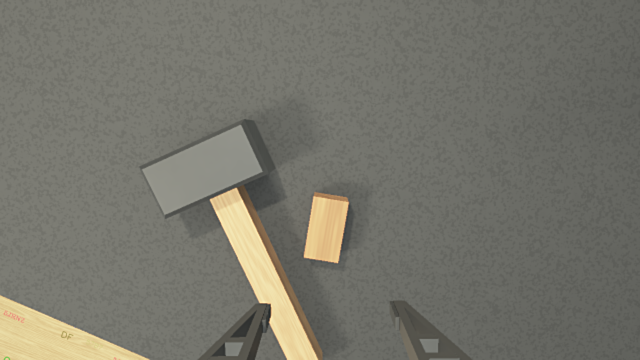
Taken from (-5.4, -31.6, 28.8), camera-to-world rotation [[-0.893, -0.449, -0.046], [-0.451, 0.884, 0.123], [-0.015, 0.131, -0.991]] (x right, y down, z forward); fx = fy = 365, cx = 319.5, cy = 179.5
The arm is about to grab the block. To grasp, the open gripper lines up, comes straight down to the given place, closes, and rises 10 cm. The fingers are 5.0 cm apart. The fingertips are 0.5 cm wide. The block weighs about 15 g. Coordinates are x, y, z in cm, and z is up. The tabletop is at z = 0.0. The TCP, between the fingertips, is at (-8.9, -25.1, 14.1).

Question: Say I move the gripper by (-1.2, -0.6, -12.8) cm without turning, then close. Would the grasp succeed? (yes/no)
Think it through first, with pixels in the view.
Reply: Open fingertips: (312, 229) and (377, 228)
Their height above the table: 1.3 cm
Way in: a finger hits the block at (310, 229).
Answer: no
